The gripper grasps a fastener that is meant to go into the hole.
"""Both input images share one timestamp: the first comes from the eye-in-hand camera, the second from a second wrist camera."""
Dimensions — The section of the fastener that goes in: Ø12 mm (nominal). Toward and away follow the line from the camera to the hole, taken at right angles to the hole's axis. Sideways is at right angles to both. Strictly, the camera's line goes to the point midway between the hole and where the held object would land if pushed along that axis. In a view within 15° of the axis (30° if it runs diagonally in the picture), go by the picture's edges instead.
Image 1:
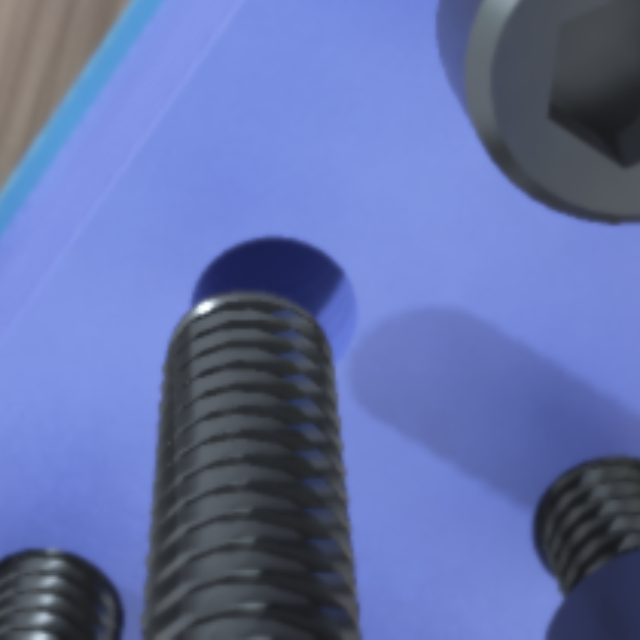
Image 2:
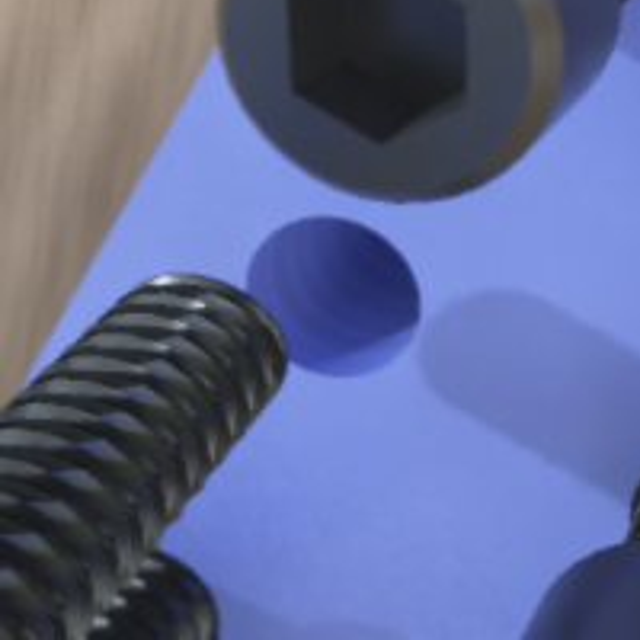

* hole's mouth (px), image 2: [333, 297]
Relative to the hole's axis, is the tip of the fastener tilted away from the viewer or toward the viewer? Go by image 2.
toward
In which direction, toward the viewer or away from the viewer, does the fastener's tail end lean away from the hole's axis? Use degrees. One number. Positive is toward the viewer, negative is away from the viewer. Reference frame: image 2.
-6
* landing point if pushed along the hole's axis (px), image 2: [300, 260]
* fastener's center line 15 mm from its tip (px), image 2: [29, 530]
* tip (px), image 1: [248, 355]
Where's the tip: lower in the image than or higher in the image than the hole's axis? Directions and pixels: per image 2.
higher
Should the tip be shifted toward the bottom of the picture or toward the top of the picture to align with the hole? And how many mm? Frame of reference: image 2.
down, 3.7 mm
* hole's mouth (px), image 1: [273, 314]
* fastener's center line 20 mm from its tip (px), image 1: [251, 613]
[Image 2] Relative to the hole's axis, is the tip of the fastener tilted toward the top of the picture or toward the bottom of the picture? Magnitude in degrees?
up, 6 degrees
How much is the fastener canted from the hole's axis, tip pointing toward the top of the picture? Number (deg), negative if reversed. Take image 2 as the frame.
+6
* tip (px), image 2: [205, 341]
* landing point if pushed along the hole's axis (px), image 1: [246, 278]
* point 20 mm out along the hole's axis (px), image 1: [284, 483]
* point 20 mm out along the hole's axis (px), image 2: [143, 475]
